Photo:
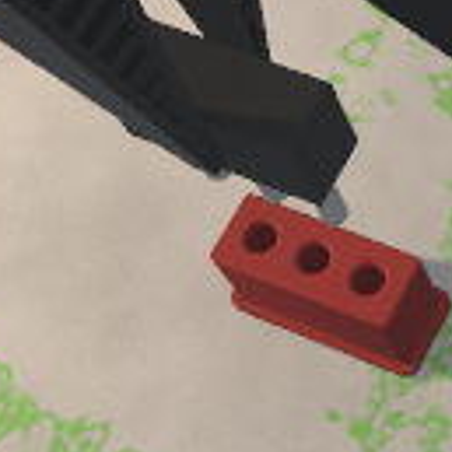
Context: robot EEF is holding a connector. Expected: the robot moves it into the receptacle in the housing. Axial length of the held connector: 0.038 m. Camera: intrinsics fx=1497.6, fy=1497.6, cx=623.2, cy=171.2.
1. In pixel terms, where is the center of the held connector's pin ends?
(276, 191)
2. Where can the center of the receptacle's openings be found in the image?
(313, 257)
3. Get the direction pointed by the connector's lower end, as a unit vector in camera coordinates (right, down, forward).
[0.08, 0.47, 0.88]
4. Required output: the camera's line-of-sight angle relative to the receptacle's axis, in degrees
29
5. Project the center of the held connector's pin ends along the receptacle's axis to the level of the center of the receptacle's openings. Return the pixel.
(316, 255)
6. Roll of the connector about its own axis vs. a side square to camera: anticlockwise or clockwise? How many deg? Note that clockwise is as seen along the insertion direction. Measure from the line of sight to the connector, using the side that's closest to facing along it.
33° anticlockwise
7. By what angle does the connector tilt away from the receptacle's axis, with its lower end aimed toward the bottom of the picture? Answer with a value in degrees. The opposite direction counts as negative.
0
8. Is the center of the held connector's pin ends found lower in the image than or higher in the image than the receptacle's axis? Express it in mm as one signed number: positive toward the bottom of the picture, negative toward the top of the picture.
-0.4
